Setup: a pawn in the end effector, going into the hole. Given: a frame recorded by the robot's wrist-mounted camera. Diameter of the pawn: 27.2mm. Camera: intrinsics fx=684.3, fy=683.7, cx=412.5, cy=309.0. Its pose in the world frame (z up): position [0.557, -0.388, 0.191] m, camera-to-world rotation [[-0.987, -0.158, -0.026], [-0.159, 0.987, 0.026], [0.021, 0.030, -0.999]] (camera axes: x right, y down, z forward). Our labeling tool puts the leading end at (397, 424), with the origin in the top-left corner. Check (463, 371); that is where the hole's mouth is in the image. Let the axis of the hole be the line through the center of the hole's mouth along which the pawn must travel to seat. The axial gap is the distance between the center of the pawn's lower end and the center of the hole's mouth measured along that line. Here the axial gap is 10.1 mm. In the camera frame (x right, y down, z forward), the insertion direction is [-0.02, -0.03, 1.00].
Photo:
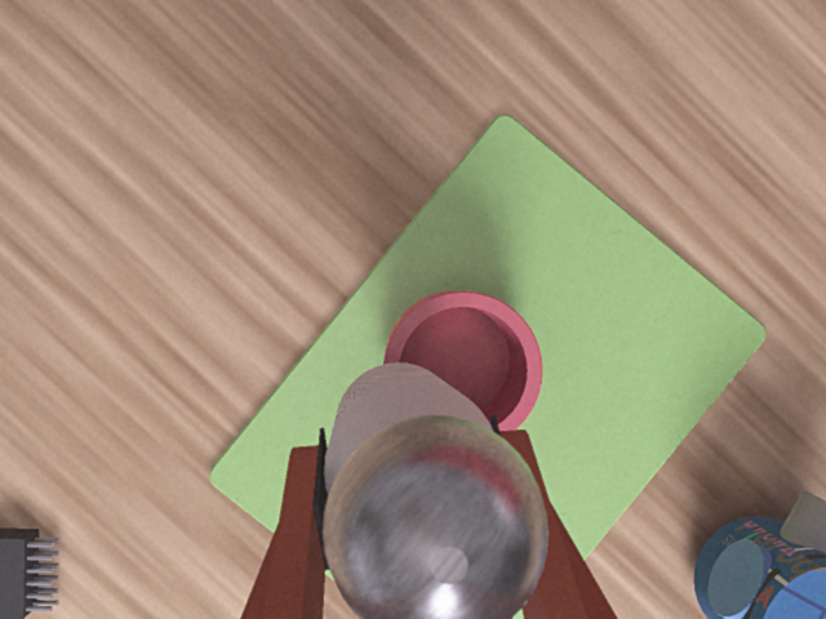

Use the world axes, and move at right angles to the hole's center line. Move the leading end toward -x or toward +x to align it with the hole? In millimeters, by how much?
13.4 mm -x

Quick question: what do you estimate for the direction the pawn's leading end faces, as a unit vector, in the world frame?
[0.05, 0.06, -1.00]

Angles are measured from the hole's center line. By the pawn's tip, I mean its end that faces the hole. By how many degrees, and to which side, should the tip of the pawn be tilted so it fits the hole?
3° to the right

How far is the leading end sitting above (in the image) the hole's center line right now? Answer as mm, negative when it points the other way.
-10.4

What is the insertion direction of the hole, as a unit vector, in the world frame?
[0.00, 0.00, -1.00]

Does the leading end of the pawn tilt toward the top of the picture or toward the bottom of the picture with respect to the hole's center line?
Down

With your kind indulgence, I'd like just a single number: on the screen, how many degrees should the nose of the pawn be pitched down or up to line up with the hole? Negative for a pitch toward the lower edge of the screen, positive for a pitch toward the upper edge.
+3°

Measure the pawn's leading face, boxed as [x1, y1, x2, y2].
[337, 364, 456, 484]

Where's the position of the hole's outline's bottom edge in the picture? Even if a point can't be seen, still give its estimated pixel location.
(463, 435)

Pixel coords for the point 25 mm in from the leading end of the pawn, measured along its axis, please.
(405, 445)

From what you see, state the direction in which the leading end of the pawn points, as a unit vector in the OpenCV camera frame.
[-0.08, 0.02, 1.00]

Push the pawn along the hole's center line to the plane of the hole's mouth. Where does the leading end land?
(397, 416)

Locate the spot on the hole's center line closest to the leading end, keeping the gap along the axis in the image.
(467, 376)

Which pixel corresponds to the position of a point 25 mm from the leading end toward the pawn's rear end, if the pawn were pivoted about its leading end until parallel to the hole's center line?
(397, 451)
